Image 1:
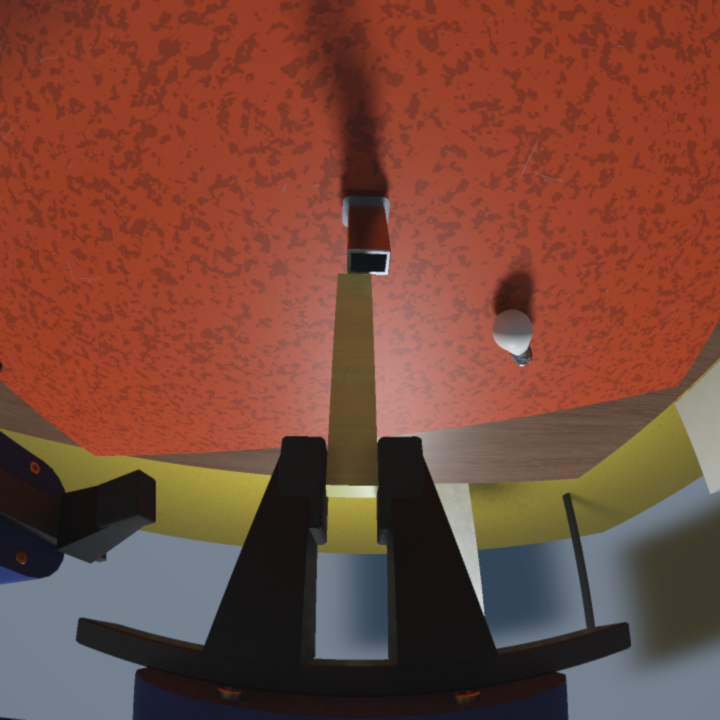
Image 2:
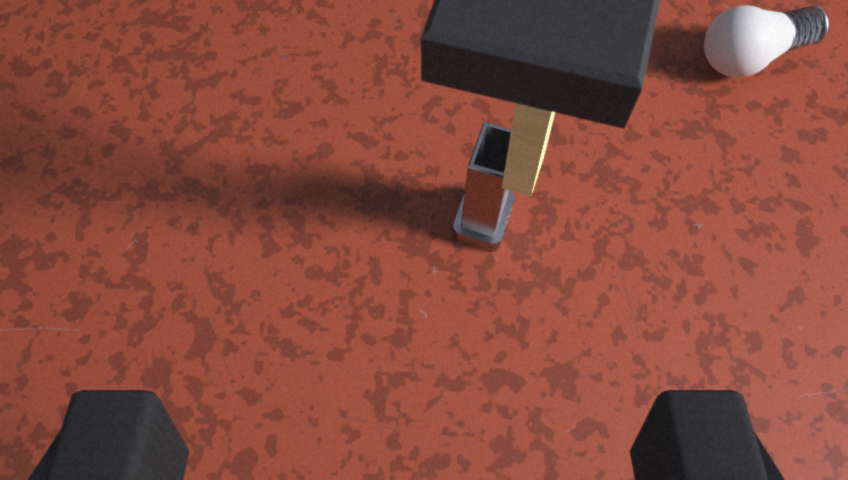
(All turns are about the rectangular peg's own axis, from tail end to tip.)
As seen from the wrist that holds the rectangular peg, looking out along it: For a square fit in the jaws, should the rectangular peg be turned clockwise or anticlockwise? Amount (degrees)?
Anticlockwise, 2.9 deg
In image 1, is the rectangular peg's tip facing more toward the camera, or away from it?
Away
